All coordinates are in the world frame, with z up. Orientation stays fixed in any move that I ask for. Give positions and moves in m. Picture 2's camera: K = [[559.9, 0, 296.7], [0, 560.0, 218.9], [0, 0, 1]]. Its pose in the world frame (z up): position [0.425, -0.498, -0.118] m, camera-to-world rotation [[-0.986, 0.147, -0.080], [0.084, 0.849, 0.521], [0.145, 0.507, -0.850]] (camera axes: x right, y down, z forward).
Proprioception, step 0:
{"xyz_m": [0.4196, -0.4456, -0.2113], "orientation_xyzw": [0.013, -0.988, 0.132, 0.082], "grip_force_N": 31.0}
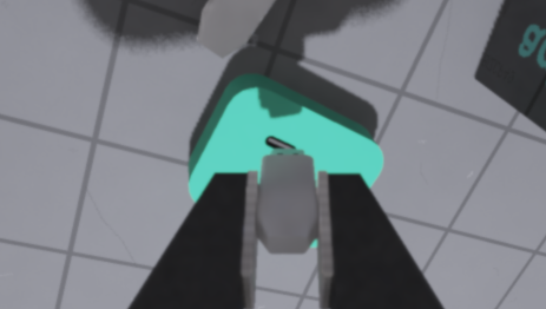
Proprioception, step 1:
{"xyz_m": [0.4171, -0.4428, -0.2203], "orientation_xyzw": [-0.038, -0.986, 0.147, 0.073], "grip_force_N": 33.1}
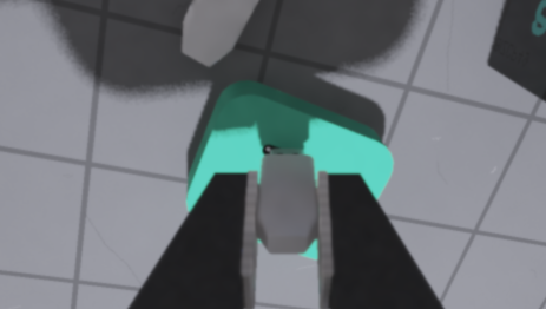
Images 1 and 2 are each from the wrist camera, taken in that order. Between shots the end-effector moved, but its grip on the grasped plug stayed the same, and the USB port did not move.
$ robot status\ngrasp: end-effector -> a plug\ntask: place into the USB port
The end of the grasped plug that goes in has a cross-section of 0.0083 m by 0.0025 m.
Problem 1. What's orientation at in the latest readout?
[-0.038, -0.986, 0.147, 0.073]
